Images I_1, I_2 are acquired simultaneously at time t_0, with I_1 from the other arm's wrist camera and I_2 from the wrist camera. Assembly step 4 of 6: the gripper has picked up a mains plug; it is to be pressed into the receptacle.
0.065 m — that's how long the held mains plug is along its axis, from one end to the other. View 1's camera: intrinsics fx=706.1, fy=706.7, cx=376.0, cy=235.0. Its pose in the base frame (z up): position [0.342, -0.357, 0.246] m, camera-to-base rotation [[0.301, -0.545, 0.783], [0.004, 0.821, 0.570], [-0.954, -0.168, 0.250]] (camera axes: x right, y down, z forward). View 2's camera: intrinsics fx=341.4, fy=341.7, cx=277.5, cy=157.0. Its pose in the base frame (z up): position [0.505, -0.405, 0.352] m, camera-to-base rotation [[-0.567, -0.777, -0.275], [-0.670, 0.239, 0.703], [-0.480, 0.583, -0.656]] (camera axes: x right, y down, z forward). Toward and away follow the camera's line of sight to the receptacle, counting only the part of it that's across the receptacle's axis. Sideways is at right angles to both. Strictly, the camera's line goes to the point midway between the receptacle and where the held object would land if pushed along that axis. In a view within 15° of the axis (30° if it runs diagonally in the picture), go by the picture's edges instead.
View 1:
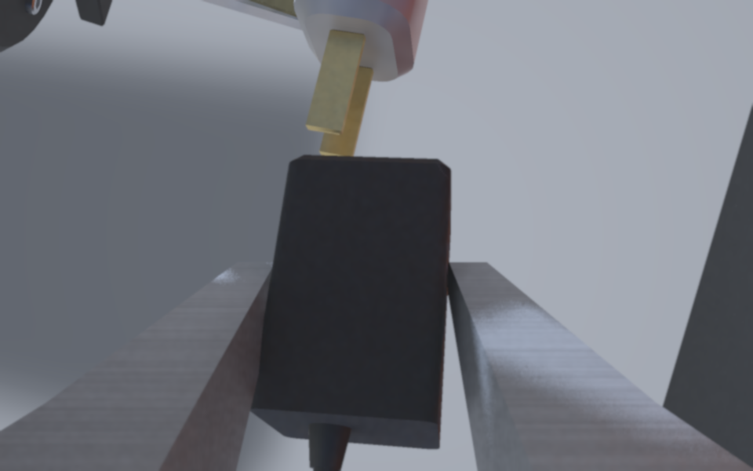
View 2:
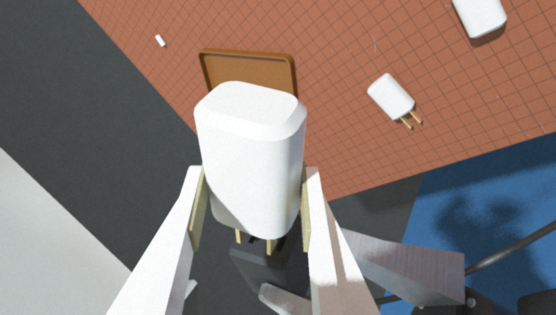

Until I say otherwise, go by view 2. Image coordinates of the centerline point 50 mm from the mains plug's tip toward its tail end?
(252, 144)

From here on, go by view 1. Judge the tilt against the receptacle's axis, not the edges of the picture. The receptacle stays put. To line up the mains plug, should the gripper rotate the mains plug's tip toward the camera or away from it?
Rotate the tip 12.1° toward the camera.

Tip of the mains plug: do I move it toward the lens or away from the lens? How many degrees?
Toward the lens, 12.1°

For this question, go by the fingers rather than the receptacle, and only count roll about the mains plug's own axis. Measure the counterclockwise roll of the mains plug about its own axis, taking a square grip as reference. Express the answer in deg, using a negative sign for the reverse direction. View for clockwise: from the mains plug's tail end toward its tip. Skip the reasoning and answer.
-23.2

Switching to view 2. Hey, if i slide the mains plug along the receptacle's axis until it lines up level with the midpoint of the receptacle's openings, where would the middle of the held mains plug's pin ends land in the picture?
(261, 252)

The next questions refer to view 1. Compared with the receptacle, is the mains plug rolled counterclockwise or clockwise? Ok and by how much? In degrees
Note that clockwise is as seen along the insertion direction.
counterclockwise, 0.9°

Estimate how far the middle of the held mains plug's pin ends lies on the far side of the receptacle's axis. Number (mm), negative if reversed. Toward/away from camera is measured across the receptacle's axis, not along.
1.0

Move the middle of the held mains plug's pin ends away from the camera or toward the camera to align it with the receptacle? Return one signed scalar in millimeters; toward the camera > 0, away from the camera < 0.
1.0

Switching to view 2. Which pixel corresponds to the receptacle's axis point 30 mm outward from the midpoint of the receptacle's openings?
(247, 196)

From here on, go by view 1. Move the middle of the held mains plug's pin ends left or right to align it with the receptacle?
right

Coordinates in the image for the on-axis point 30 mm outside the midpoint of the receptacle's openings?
(373, 44)

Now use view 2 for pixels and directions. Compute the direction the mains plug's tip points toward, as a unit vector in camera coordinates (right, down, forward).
[-0.01, 0.74, 0.68]

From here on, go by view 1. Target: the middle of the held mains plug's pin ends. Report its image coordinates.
(329, 145)

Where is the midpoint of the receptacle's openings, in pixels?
(357, 183)

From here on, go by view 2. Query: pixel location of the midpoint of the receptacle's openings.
(267, 239)

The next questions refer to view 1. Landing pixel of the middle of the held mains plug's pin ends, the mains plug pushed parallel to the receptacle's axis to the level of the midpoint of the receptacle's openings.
(324, 181)

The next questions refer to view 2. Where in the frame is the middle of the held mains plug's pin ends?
(257, 242)

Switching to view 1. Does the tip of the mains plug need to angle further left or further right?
Further right
